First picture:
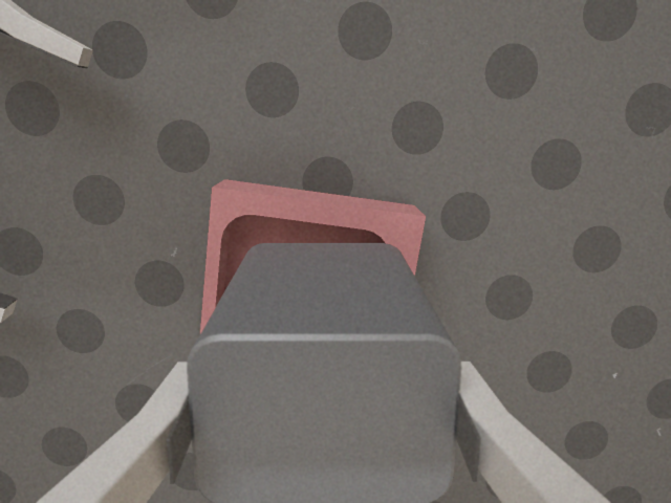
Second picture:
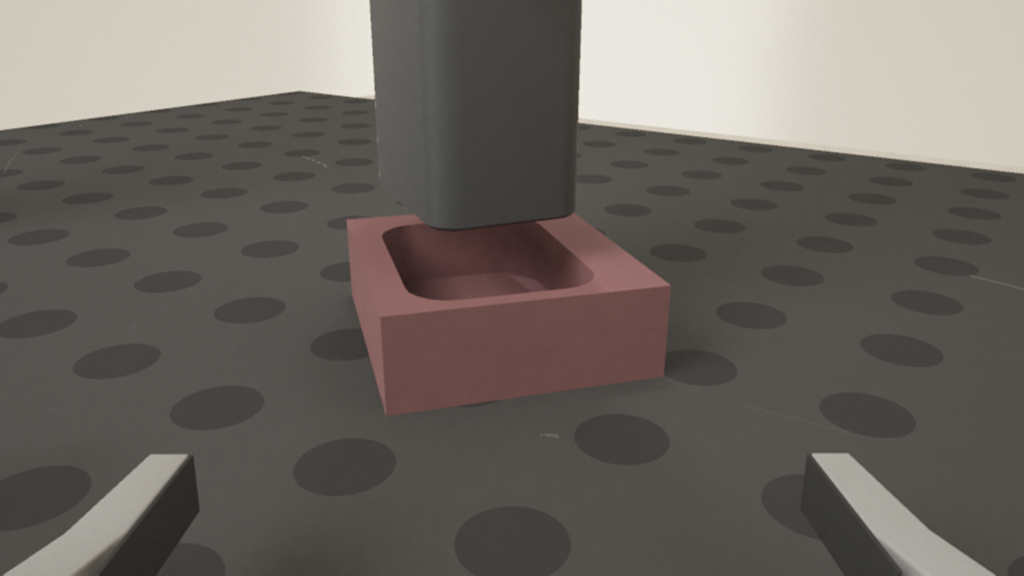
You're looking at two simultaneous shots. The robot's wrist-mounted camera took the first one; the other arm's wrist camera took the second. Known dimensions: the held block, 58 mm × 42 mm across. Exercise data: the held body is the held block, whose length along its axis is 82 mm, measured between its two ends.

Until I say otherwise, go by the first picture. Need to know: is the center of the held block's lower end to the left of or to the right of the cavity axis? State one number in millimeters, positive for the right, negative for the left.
9.0

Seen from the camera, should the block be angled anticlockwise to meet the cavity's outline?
No
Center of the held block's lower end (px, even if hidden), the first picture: (324, 297)
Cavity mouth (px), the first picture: (301, 283)
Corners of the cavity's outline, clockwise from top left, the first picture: (223, 210), (393, 233), (373, 350), (213, 331)
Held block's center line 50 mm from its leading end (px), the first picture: (324, 358)
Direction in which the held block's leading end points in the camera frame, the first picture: [-0.02, -0.25, 0.97]
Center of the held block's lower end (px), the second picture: (472, 198)
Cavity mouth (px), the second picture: (480, 252)
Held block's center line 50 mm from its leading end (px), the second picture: (469, 13)
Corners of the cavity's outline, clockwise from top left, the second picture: (377, 227), (529, 215), (607, 284), (412, 304)
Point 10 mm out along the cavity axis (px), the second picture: (480, 218)
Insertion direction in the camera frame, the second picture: [-0.01, 0.93, 0.36]
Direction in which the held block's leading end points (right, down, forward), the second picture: [-0.01, 0.93, 0.36]
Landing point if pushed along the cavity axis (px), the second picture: (473, 243)
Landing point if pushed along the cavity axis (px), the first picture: (324, 286)

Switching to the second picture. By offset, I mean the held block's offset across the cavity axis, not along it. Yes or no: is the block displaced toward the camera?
No

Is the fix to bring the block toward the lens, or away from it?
Toward the lens, 8.8 mm.
